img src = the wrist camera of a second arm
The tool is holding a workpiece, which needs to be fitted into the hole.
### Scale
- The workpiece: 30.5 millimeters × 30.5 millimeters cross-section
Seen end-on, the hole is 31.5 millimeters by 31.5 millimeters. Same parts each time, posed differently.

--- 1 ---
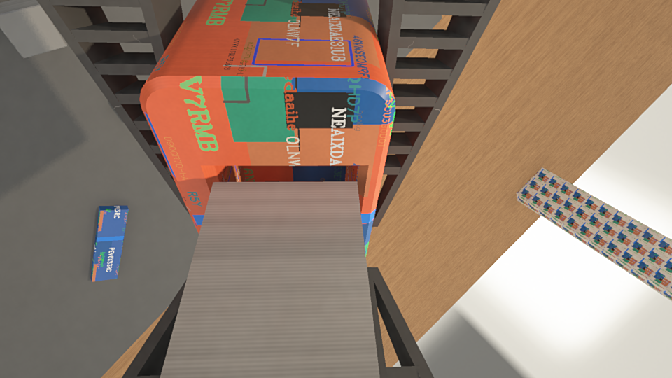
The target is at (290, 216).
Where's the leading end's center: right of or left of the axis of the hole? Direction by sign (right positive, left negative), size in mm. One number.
0.0
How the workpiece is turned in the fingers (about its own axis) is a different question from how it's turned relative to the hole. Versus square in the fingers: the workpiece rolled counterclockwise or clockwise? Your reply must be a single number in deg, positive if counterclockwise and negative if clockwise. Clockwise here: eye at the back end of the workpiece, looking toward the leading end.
0
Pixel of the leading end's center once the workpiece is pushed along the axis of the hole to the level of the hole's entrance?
(290, 216)
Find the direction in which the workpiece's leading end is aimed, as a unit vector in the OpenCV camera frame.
[-0.04, -0.74, 0.67]

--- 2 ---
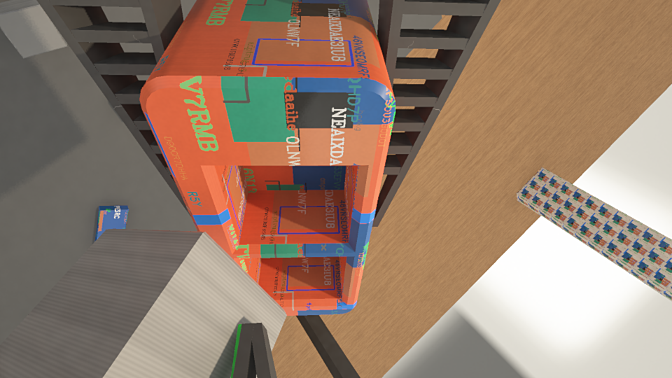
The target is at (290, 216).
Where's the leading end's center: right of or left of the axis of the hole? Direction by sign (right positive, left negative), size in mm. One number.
-18.5
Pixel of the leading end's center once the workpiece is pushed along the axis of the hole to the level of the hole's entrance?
(213, 218)
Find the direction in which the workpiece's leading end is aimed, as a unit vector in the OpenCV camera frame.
[0.31, -0.72, 0.62]

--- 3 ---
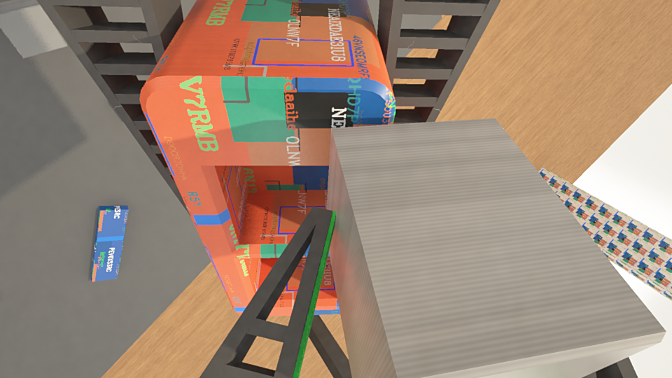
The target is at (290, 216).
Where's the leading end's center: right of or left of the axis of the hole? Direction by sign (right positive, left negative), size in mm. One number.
+25.2
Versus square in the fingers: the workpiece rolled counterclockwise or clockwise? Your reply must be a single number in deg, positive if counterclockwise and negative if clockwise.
+1
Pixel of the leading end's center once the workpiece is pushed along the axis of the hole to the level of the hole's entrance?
(395, 167)
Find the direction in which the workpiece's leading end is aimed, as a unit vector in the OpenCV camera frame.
[-0.17, -0.73, 0.66]

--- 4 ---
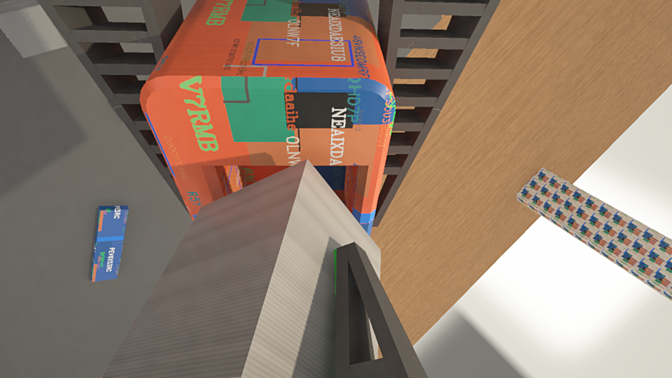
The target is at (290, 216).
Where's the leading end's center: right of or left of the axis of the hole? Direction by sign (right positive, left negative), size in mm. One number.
+0.7
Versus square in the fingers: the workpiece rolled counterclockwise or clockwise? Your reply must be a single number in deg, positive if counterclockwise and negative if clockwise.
0
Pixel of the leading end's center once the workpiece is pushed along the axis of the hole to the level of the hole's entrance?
(294, 209)
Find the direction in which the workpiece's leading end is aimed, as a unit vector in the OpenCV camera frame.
[0.12, -0.67, 0.73]

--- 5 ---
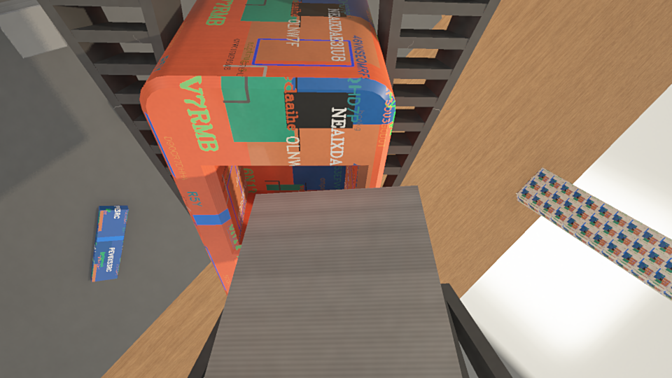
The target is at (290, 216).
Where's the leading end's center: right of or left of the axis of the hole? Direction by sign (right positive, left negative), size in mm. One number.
+12.0
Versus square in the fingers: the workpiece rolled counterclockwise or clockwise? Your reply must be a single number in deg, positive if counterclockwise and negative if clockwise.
0
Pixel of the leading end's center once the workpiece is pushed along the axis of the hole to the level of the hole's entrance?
(339, 200)
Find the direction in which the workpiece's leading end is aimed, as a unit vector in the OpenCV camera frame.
[0.02, -0.68, 0.73]

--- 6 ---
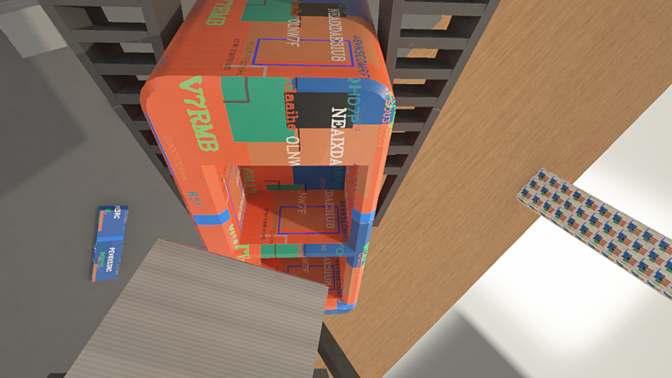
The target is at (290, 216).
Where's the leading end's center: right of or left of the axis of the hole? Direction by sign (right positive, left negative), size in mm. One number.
-9.3
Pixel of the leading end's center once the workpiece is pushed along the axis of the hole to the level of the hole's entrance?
(252, 215)
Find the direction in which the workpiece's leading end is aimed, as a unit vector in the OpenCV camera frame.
[0.15, -0.67, 0.73]

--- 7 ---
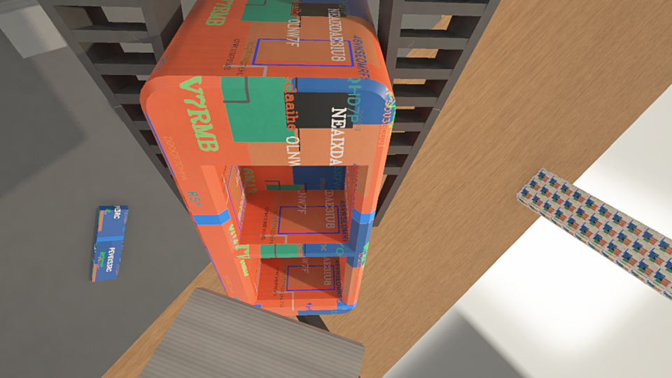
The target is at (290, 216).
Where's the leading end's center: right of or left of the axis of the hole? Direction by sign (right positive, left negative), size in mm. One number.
-0.2
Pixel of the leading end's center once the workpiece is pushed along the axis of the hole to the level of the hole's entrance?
(289, 223)
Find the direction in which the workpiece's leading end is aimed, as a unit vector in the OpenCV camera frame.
[0.30, -0.70, 0.65]
